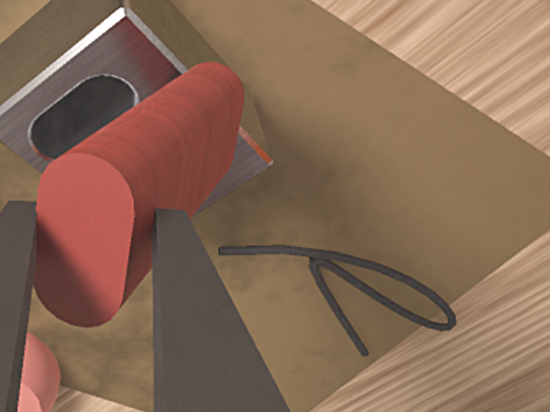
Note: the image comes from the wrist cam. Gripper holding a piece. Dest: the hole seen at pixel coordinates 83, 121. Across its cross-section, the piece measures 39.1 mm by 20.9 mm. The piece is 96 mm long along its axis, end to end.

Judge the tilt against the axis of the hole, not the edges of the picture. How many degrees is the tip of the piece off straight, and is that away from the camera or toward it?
22.7°, away from the camera
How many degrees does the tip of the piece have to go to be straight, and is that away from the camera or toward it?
22.7°, toward the camera
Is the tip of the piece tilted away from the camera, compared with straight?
Yes
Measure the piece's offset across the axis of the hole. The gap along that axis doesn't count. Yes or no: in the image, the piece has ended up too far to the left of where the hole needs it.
No
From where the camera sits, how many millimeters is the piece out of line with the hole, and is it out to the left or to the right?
39.1 mm, to the right
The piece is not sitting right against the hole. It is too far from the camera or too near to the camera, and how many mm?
Too near to the camera, by 3.1 mm.
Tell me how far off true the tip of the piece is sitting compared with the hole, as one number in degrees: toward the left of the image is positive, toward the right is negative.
-21.6°
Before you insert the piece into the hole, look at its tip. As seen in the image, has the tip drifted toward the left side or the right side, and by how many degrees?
The right side, 21.6 degrees
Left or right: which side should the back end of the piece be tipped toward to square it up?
Right
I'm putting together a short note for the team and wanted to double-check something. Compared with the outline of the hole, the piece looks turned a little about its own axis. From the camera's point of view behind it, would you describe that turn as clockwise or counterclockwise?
Counterclockwise
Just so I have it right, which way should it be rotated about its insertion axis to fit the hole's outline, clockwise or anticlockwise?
Clockwise
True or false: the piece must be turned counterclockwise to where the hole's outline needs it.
False
